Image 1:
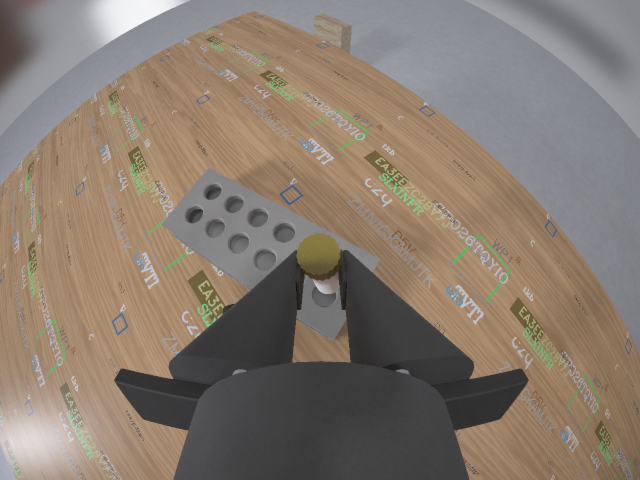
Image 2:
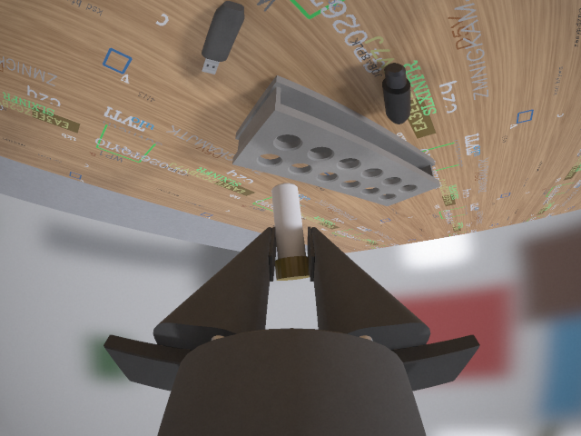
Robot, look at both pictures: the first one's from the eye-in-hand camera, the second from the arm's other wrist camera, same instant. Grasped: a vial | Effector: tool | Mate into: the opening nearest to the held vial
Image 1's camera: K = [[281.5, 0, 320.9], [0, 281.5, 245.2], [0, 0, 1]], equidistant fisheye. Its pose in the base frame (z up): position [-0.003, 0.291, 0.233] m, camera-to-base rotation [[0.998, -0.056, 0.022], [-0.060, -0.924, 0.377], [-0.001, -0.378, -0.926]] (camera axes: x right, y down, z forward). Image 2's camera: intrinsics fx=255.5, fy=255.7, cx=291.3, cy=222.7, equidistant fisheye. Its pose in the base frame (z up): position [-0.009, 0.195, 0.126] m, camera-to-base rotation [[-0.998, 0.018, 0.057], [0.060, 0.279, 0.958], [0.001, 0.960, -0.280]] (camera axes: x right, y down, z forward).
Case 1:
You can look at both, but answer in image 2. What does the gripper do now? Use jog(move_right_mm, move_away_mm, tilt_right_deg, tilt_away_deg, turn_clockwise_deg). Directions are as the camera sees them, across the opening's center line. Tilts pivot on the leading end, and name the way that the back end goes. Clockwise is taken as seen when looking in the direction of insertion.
jog(1.8, -0.9, -6, 1, 0)
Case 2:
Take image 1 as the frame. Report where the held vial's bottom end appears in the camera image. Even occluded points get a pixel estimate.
(328, 282)
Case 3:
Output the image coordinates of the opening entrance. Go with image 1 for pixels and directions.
(324, 294)
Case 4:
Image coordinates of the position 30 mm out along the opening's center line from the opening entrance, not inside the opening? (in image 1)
(325, 284)
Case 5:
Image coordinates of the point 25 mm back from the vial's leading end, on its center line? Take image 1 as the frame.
(324, 271)
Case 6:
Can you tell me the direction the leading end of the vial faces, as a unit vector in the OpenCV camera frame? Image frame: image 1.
[0.11, 0.36, 0.93]
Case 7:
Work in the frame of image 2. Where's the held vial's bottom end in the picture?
(284, 188)
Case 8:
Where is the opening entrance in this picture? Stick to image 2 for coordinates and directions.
(287, 143)
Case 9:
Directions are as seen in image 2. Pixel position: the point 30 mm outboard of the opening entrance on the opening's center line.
(287, 184)
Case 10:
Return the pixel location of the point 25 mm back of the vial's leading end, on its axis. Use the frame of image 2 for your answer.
(288, 227)
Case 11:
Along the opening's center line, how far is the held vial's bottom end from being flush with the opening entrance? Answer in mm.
32.4 mm
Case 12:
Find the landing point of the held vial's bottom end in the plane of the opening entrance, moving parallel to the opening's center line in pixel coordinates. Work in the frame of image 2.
(285, 143)
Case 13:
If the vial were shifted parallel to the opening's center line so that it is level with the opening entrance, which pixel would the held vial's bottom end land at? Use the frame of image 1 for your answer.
(327, 293)
